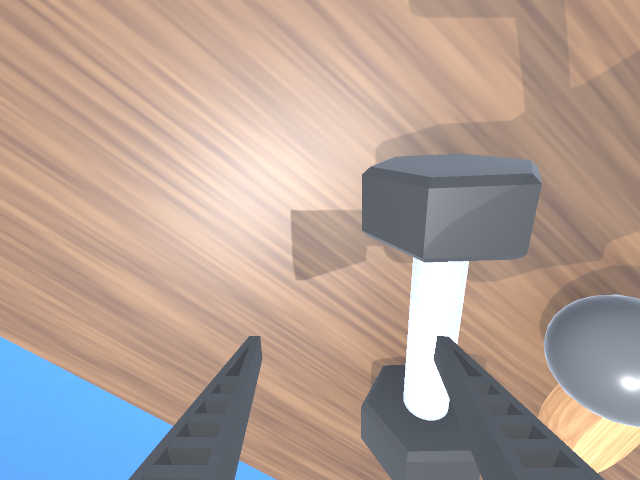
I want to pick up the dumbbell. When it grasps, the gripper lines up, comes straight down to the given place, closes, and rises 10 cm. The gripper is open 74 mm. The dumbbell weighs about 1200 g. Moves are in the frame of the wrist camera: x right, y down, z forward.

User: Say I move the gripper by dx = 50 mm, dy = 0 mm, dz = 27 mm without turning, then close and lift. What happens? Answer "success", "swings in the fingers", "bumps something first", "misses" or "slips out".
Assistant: success
